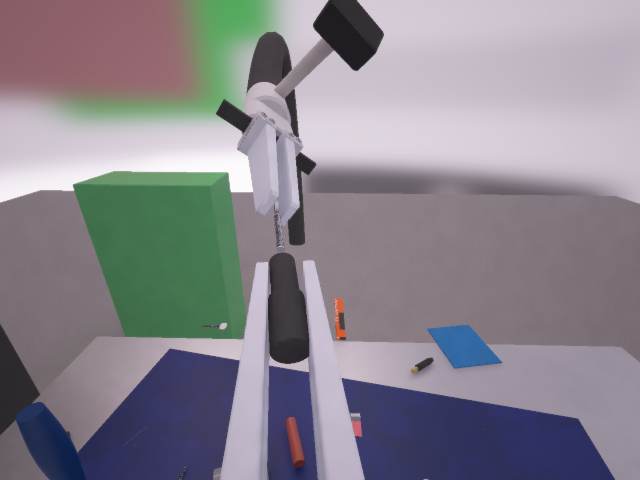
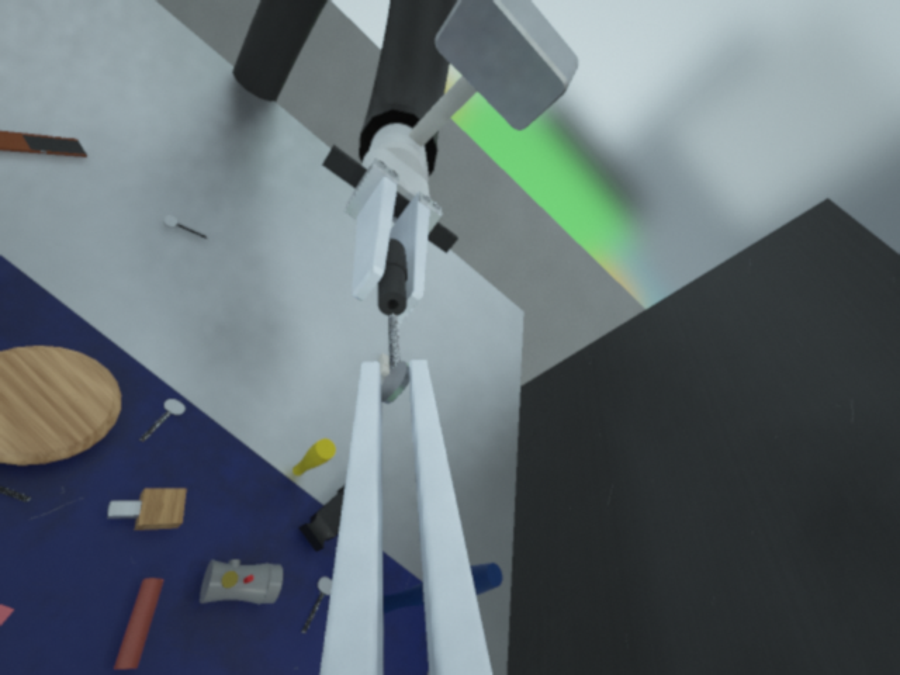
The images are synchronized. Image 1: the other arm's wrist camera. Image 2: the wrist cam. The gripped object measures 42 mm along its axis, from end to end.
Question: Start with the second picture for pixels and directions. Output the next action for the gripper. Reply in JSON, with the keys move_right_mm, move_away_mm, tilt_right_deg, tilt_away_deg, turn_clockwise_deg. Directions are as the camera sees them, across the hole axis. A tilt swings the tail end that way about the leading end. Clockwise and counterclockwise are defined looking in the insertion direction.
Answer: {"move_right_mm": 0.0, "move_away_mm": 0.0, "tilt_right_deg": 0, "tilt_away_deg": 0, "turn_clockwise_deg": 0}

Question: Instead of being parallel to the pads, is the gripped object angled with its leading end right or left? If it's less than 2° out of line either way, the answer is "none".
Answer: none

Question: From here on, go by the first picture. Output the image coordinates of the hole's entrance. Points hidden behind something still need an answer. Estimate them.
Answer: (282,262)

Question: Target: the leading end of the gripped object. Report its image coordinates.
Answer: (280,249)

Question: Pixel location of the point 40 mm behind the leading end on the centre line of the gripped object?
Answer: (276,208)

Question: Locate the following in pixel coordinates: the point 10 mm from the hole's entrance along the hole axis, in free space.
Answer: (280,249)

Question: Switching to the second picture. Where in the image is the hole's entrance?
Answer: (392,304)

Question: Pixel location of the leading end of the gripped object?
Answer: (393,318)

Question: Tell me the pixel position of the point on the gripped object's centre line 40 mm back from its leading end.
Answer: (395,390)

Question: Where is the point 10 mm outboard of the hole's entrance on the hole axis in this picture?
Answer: (393,318)

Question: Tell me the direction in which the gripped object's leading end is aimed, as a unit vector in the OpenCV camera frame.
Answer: [-0.12, -0.62, 0.77]

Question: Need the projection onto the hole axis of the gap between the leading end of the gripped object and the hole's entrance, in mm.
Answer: 9.8 mm

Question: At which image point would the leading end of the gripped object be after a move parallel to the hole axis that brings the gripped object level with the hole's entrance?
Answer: (392,304)

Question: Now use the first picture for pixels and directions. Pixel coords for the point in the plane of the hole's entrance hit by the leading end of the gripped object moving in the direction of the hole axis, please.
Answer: (282,262)
